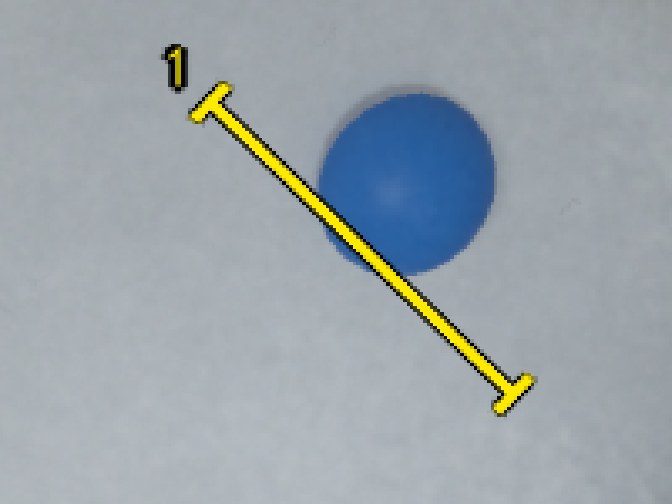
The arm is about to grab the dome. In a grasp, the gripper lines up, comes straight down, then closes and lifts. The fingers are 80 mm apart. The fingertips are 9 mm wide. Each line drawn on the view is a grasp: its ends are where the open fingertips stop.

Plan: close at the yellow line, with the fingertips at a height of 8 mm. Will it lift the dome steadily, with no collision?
No
